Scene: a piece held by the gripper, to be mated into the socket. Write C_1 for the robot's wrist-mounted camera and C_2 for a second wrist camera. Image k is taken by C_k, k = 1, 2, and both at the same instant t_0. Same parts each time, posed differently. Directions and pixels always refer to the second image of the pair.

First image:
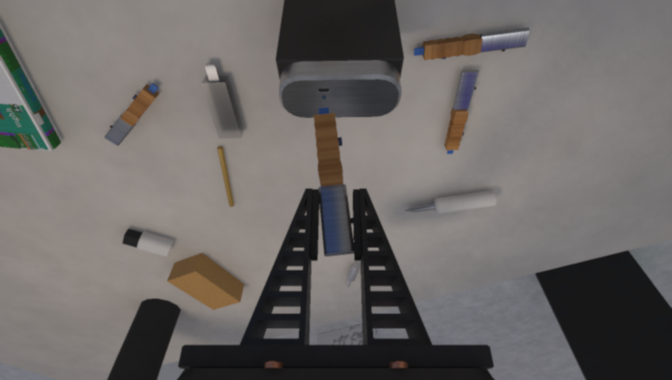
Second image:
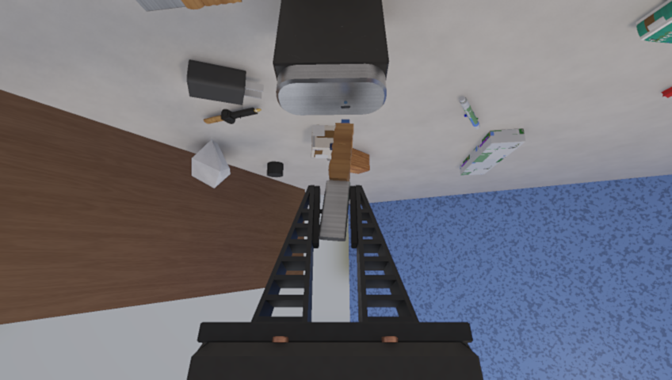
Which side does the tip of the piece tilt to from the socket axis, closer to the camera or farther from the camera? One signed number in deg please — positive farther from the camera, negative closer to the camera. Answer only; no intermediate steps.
6
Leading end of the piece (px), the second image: [345, 119]

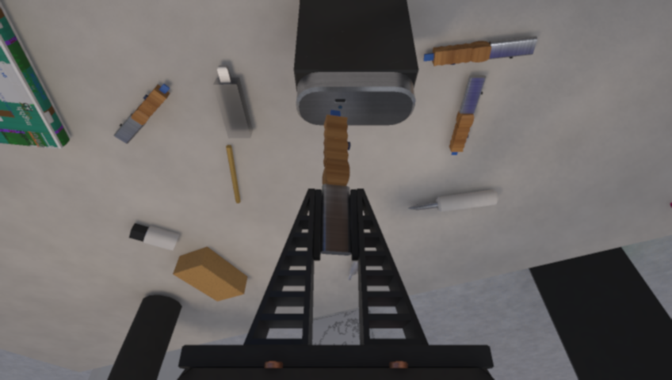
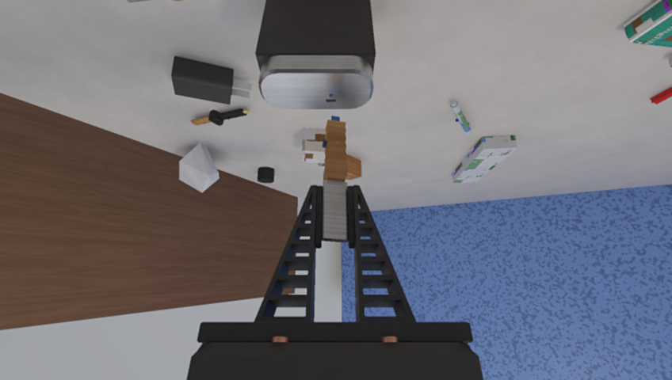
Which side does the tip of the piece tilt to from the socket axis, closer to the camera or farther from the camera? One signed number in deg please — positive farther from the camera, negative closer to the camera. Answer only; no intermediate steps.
1
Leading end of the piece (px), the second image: [335, 116]

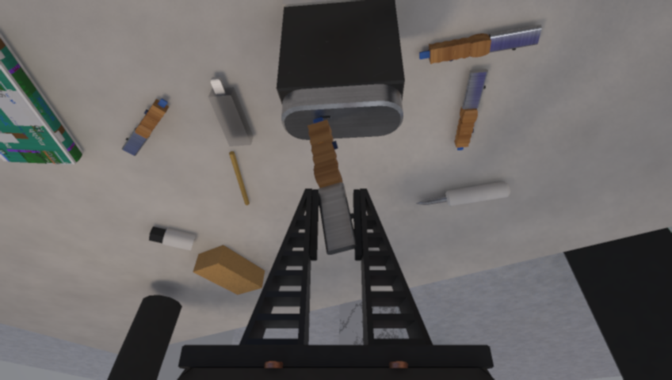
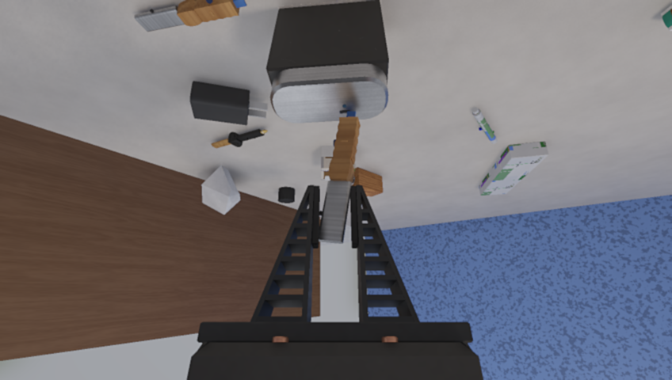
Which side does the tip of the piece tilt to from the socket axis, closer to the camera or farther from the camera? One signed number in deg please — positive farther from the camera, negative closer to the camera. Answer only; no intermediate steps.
-9
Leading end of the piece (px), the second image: [351, 111]
